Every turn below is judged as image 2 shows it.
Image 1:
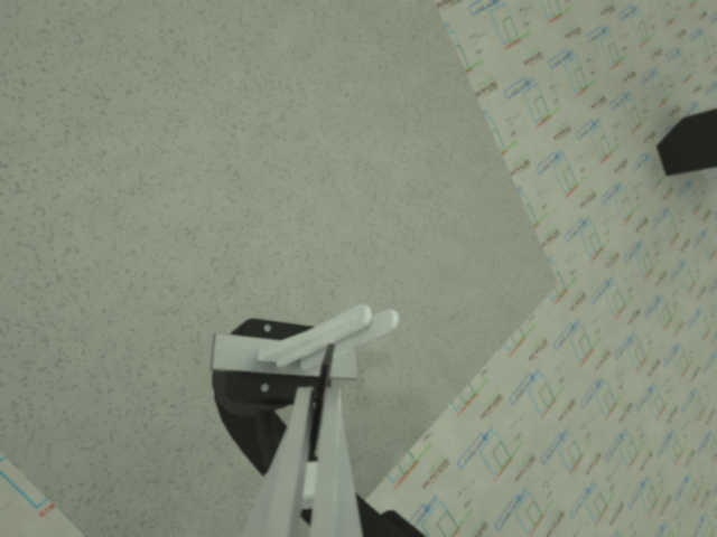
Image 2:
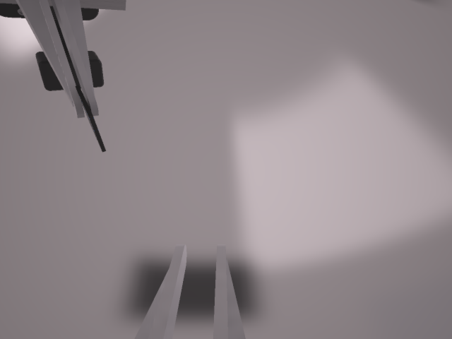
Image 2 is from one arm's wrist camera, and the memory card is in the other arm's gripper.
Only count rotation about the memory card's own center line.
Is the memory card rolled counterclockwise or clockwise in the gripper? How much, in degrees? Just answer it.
9.2 degrees counterclockwise
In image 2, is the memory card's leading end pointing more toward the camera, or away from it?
Toward
